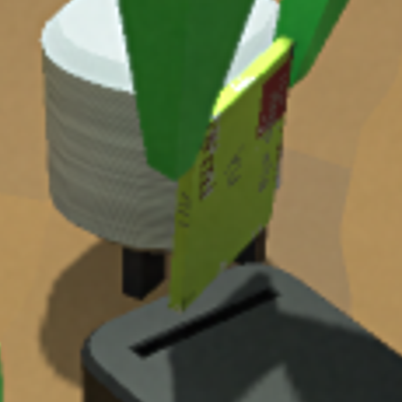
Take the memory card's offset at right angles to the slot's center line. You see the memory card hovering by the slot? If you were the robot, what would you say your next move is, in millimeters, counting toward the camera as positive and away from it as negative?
+5.0 mm

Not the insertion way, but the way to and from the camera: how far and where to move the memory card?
5.0 mm closer to the camera

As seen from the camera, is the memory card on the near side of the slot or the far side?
far

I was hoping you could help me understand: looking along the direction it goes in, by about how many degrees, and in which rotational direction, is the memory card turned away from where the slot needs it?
20° counterclockwise

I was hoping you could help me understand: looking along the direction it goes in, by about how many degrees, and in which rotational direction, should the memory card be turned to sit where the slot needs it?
20° clockwise

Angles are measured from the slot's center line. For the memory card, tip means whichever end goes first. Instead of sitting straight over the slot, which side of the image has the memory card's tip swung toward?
Left

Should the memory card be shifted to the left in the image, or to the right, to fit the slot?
It should be shifted to the left.

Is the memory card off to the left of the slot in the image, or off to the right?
It's off to the right.

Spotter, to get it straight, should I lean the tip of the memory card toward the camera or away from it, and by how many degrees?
Toward the camera, 8°

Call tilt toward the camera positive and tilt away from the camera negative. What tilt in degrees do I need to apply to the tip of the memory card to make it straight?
+8°
